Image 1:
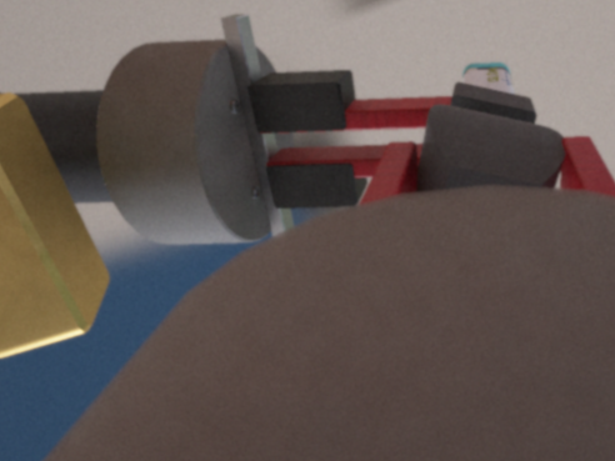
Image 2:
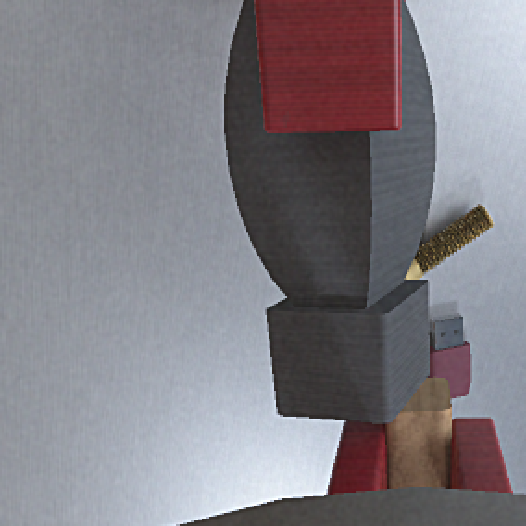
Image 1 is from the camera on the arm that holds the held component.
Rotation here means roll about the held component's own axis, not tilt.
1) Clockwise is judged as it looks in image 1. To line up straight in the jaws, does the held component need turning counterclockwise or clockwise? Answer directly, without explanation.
Counterclockwise
